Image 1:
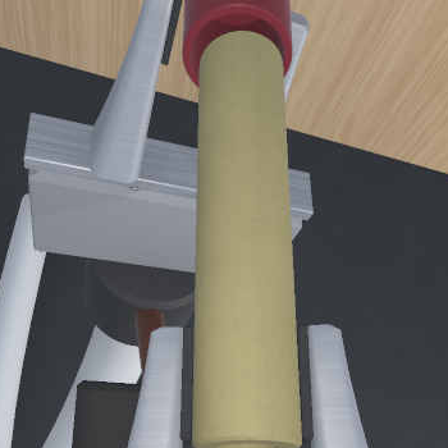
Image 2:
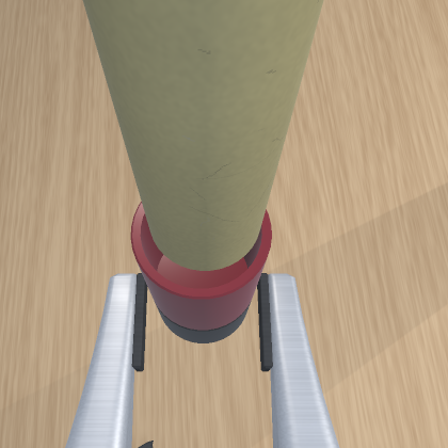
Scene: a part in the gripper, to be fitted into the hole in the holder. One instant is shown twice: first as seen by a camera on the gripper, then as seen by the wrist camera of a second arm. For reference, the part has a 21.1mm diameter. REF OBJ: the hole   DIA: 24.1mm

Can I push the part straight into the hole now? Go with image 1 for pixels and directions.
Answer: Yes. It's lined up and straight, so guide it straight in.
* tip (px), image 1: x=241, y=70
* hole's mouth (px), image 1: x=237, y=58
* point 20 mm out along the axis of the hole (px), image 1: x=237, y=121
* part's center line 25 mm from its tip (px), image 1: x=242, y=150
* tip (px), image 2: x=204, y=218
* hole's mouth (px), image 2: x=201, y=230
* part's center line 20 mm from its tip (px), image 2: x=204, y=151
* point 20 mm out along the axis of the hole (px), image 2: x=199, y=172
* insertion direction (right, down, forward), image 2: [0.01, 0.28, 0.96]
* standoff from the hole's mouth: 4.2 mm
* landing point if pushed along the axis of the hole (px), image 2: x=205, y=228
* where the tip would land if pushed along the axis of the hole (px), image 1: x=240, y=57
